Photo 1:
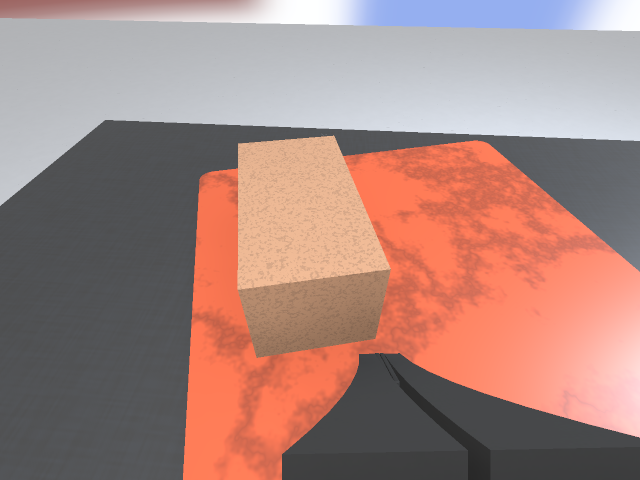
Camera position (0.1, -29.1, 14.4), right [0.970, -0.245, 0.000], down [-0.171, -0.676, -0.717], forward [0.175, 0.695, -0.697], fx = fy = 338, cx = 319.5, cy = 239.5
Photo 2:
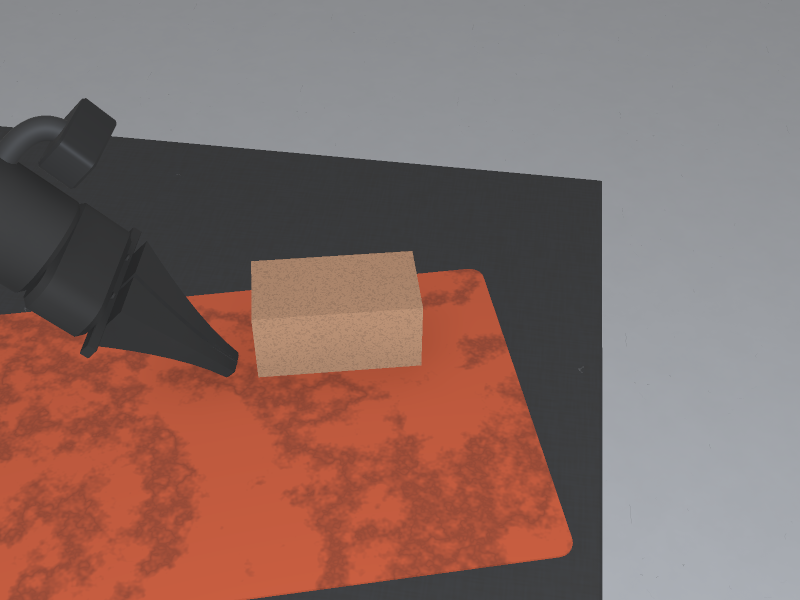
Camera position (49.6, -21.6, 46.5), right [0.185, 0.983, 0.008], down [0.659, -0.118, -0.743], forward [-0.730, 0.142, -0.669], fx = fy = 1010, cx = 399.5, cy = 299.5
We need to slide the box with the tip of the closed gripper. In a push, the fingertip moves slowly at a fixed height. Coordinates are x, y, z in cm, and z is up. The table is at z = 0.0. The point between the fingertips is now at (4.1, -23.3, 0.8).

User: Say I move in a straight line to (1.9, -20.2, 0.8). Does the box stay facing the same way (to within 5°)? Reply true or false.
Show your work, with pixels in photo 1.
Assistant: The push goes from (379, 361) to (311, 312).
In photo 1, it goes mostly left.
The center of mass is at (300, 232). Projected to the push's height, it's at (301, 254).
The push's line passes below the center of mass.
Pushing left, below the center of mass, turns it clockwise.
Answer: false
